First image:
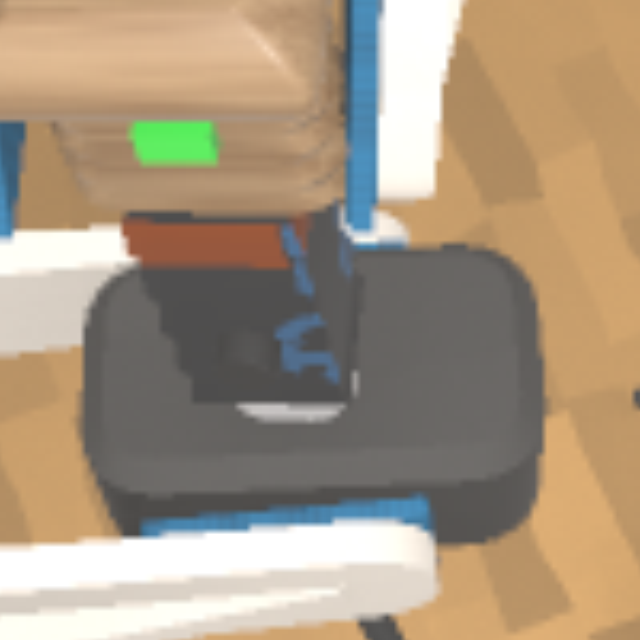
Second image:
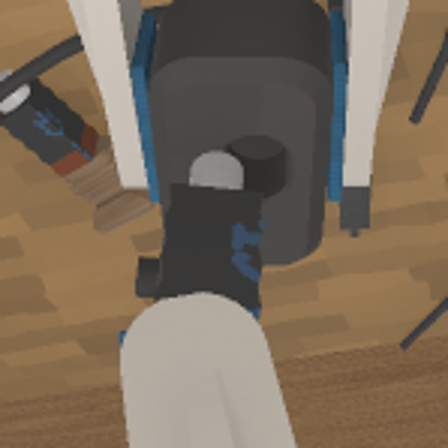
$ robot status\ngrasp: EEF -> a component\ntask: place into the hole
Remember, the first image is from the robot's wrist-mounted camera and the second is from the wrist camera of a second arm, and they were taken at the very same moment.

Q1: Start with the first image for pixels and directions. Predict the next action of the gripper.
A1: Tilt the component's tail end 5° to the right, pivoting on its tip. Roll it 8° anticlockwise, as seen from its tail end. Shift the component 0.6 mm to the left and 5.3 mm away from the viewer. Then guide it straight in.
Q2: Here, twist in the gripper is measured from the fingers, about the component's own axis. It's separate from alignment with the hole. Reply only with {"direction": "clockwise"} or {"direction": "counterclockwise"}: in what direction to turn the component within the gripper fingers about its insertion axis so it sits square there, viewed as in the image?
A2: {"direction": "counterclockwise"}
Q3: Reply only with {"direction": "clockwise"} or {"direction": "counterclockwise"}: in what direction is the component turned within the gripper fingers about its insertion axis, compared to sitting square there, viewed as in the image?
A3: {"direction": "clockwise"}
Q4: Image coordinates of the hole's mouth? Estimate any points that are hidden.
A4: (278, 334)
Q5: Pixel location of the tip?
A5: (294, 385)
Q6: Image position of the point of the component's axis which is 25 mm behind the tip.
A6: (240, 229)
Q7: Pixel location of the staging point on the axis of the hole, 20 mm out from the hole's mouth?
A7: (256, 208)
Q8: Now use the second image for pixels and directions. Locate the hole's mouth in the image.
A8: (256, 171)
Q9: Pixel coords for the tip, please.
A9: (215, 180)
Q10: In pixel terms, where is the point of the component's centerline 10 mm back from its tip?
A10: (211, 235)
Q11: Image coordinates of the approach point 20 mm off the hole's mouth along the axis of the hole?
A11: (251, 296)
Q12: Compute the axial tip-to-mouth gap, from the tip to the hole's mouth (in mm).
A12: 0.5
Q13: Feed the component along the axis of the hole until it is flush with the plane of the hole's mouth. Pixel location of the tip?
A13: (216, 177)
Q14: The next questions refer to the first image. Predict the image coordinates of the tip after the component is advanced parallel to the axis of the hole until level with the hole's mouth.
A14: (294, 388)
